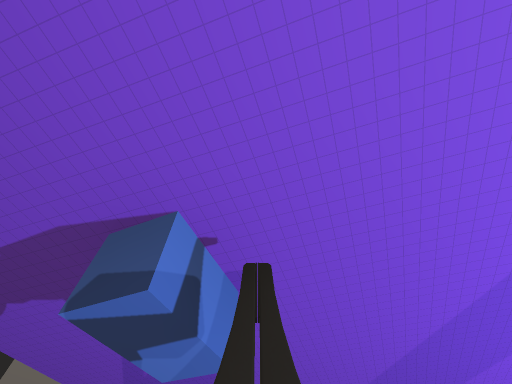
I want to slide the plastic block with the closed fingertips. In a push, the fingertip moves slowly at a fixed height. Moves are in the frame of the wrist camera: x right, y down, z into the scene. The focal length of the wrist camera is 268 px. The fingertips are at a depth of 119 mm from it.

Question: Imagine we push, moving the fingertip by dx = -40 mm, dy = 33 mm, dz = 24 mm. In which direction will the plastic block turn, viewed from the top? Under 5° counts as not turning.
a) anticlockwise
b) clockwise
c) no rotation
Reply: b

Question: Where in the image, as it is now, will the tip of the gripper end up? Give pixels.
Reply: (181, 315)

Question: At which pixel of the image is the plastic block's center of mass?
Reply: (169, 300)

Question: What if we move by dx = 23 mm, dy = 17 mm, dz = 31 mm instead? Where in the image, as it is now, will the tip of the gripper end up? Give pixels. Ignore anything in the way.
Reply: (297, 280)

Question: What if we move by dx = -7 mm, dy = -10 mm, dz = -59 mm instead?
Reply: (228, 294)
